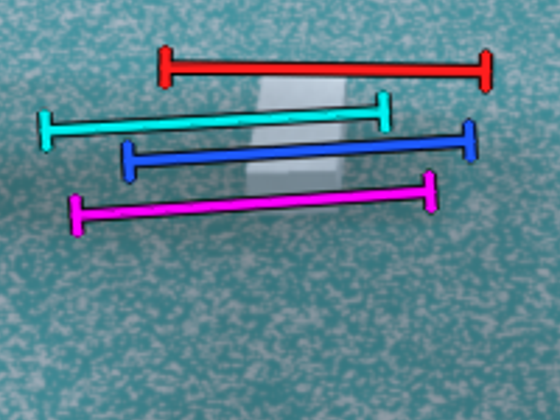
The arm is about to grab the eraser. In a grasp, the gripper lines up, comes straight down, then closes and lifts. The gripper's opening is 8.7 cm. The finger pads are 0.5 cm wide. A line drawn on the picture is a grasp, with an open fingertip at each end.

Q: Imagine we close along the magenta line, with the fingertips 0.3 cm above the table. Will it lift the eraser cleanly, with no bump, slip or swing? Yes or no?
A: No
